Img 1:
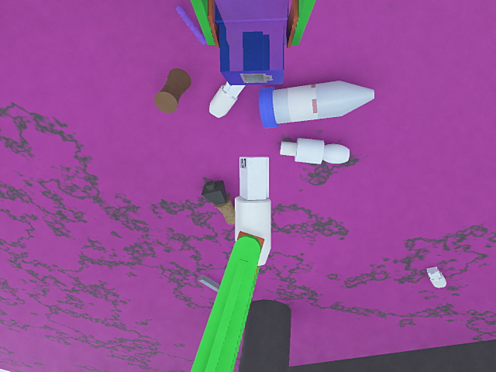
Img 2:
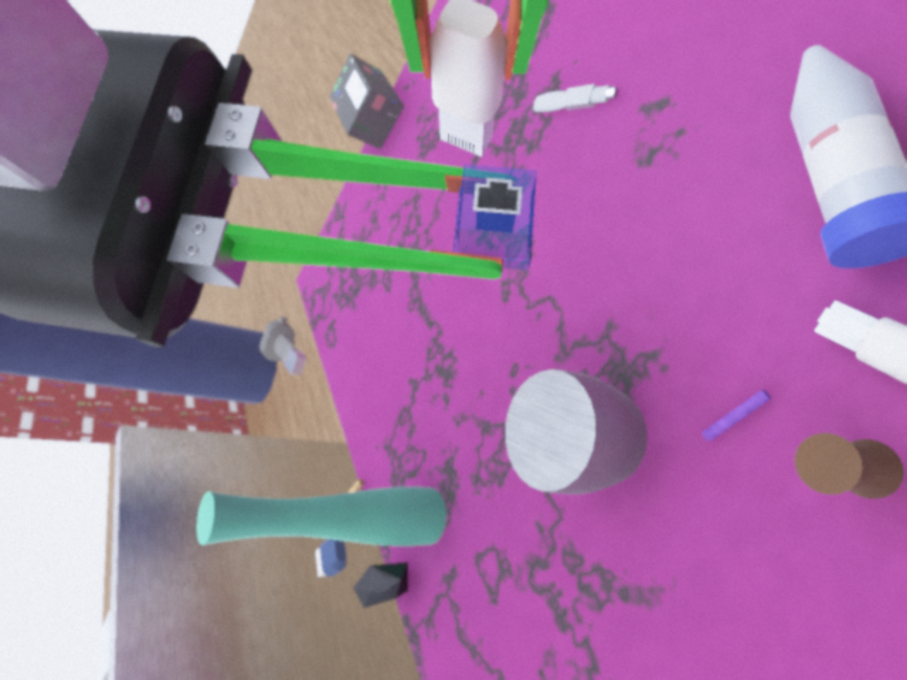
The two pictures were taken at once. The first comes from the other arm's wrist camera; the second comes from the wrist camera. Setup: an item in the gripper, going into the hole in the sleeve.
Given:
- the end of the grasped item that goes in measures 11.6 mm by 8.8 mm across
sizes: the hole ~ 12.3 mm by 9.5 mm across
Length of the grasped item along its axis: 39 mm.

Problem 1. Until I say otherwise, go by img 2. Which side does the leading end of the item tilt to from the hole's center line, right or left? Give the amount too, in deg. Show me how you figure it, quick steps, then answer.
Leading end at (466, 138)
30 mm back along its center line: (468, 51)
If it were straight, that would be at (468, 51)
The difference has a component of 0.0 px left
At about 4.81 px/mm, that's 0.0 / 4.81 = 0.0 mm
Its back end leans asin(0.0 / 30) = 0° that way
So: 0°

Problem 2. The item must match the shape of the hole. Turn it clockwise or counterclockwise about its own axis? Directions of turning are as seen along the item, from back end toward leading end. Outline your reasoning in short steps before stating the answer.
Across its leading end, its midline runs from (446, 129) to (486, 146)
Matched to the hole, that would run from (444, 136) to (488, 140)
So it's rolled about 21° clockwise
So: Counterclockwise

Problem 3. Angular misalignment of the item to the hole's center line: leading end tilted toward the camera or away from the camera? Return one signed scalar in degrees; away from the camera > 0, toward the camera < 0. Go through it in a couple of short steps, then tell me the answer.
If it were straight, the item would be seen about 35° from end-on
It's seen about 35° from end-on
Its back end leans 35 - 35 = 0°
So: 0

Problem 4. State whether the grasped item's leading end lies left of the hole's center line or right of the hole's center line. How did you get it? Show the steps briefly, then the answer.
Leading end at (466, 138), hole at (497, 198)
Gap along the axis ≈ 29.9 mm
Pushed straight in, it lands at (465, 196)
Its miss has a component of 32.4 px left
Scale that way ≈ 3.25 px/mm
Offset = 32.4 / 3.25 = 10.0 mm
So: Left
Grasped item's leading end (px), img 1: (252, 156)
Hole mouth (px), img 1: (254, 78)
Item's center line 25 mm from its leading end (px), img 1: (252, 225)
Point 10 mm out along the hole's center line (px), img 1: (254, 105)
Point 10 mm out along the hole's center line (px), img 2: (499, 181)
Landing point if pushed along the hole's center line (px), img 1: (251, 71)

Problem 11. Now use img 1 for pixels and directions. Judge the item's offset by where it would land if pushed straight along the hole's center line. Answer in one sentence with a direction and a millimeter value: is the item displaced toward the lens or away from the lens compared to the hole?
It is displaced 9.9 mm toward the lens.

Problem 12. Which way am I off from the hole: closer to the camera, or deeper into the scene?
Closer to the camera.
